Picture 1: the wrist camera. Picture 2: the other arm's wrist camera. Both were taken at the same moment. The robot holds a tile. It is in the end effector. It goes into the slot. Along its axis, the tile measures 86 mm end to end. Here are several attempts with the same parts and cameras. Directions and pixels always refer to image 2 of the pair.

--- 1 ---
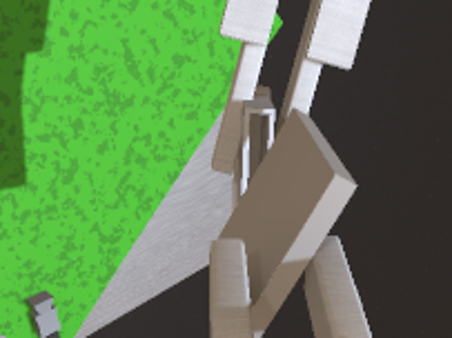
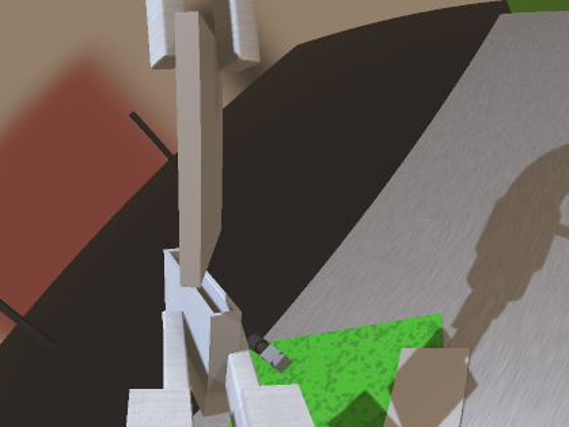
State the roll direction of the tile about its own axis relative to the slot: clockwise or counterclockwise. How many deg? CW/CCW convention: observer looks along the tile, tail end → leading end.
clockwise, 26.6°

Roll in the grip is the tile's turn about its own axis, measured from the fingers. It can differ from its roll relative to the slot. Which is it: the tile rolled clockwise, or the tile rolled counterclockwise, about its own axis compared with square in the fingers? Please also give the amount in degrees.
clockwise, 29.7°

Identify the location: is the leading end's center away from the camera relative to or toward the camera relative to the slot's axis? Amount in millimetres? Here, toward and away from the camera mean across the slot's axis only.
toward, 7.8 mm

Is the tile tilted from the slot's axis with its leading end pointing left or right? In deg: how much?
0.0°
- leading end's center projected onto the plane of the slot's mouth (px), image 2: (203, 282)

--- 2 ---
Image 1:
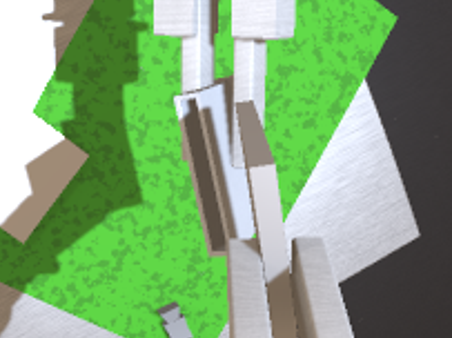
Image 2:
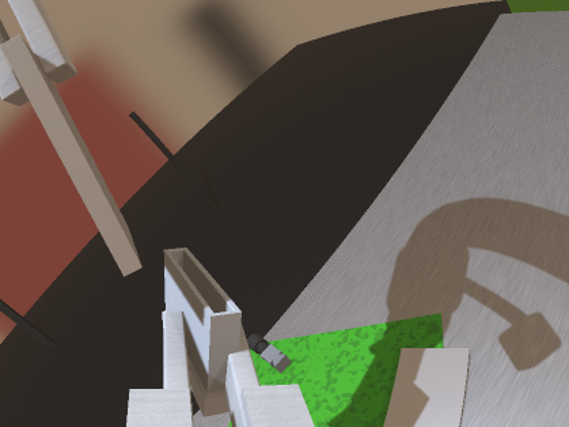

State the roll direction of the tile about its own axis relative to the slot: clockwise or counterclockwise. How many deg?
clockwise, 3.3°

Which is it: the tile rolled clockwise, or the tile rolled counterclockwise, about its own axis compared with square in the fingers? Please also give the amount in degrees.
counterclockwise, 7.5°

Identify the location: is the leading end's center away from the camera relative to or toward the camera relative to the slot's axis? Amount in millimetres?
toward, 4.2 mm

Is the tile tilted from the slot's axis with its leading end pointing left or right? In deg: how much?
right, 23.0°
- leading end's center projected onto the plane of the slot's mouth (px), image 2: (128, 281)
